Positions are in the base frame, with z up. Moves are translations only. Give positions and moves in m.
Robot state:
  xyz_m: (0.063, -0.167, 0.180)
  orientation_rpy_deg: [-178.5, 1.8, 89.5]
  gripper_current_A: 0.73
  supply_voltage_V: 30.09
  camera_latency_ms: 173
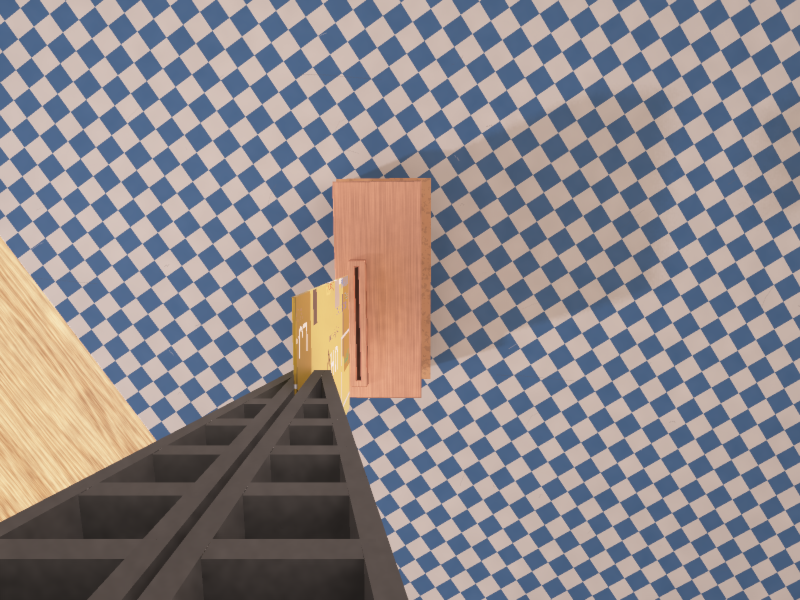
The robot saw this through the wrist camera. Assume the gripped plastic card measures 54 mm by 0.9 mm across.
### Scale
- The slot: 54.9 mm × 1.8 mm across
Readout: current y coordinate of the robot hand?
-0.167
